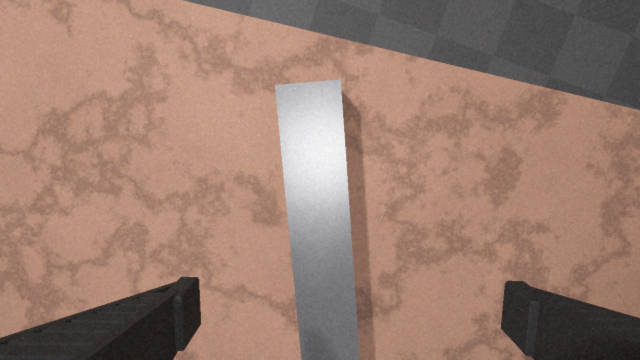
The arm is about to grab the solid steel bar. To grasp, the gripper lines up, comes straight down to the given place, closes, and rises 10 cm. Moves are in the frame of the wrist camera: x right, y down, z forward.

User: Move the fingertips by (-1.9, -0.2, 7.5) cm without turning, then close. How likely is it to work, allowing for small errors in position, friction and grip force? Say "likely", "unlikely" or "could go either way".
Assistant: could go either way

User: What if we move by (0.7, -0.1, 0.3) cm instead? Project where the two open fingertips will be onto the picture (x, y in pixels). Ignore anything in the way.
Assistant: (223, 296) and (518, 300)

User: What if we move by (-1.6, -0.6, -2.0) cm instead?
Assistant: (120, 305) and (486, 310)
